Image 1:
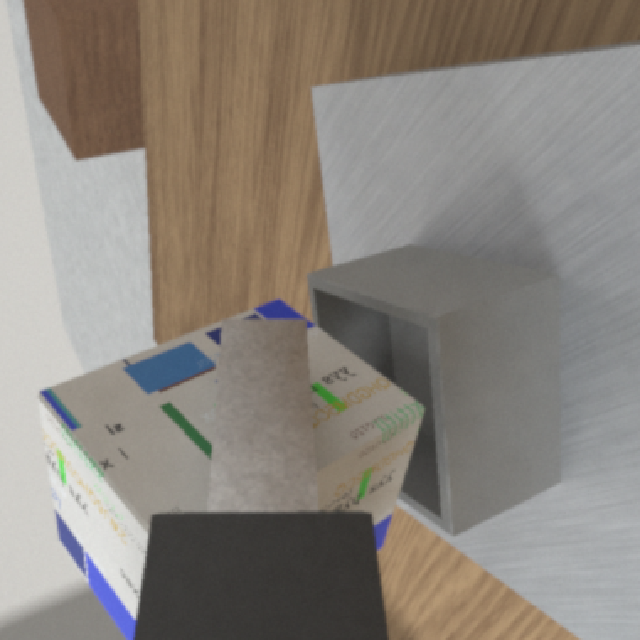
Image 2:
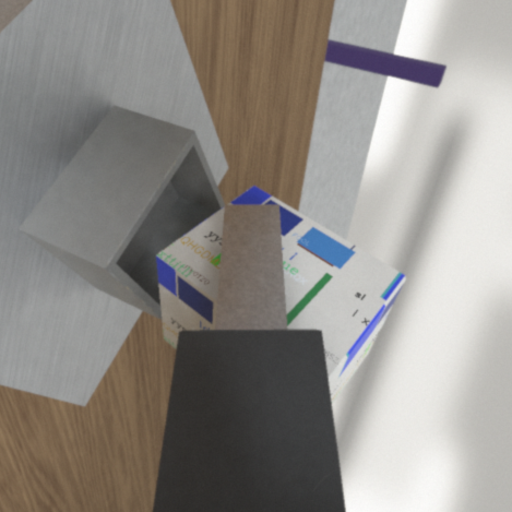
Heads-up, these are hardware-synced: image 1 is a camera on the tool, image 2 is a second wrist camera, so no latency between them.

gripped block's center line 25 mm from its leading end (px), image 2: [271, 308]
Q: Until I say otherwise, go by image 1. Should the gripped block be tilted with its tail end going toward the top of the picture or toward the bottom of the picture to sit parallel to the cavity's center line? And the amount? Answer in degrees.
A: 6.0 degrees up
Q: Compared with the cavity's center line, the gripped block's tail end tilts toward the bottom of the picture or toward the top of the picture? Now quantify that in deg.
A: 6.0 degrees down
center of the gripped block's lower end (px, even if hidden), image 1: [333, 422]
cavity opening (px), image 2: [179, 233]
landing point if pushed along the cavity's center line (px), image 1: [386, 402]
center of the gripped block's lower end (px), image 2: [207, 262]
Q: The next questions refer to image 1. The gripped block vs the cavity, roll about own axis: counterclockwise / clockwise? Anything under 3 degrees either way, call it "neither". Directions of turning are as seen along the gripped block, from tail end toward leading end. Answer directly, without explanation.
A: clockwise
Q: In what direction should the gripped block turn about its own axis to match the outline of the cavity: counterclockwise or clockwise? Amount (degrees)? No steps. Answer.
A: 22.1 degrees counterclockwise
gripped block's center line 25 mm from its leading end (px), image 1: [235, 476]
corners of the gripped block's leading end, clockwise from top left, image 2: [156, 254], [251, 187], [242, 267], [163, 335]
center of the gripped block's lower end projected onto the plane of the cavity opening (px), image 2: [171, 247]
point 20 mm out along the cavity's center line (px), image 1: [293, 426]
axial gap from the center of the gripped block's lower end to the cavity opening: 13 mm
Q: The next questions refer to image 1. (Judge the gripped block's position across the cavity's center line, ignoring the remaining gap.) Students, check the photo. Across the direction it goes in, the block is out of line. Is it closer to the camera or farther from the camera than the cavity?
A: Closer
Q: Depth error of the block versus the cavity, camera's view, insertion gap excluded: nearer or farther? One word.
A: nearer
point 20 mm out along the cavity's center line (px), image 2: [233, 256]
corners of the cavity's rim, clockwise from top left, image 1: [313, 287], [427, 328], [441, 519], [334, 444]
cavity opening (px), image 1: [373, 395]
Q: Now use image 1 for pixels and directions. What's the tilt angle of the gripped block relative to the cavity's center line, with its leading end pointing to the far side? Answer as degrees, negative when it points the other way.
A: +10.4
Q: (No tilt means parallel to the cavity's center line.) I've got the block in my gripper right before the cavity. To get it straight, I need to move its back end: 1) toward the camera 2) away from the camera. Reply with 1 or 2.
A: 2
